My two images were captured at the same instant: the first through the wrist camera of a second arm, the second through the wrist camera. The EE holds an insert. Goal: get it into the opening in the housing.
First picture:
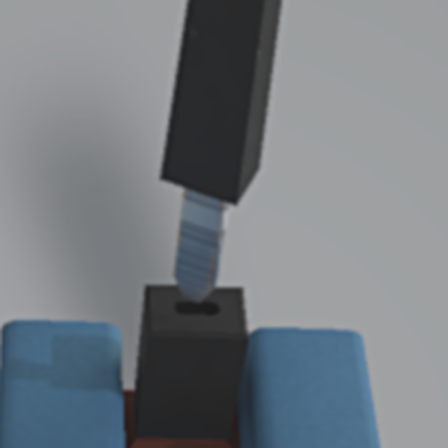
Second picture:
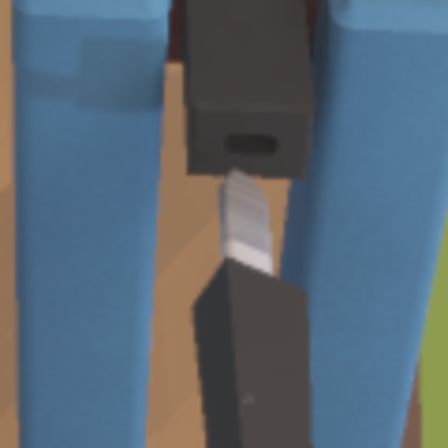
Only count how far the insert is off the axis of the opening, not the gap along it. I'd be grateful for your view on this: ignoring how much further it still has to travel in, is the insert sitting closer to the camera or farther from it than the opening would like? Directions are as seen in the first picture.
closer
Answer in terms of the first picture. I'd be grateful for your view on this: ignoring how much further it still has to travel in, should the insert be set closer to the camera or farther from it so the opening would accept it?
farther
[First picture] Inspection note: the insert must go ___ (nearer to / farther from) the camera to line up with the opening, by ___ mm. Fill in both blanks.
Farther from, 1 mm
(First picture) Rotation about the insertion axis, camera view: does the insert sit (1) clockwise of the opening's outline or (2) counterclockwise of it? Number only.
1
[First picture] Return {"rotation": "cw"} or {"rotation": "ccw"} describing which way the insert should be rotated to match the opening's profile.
{"rotation": "ccw"}
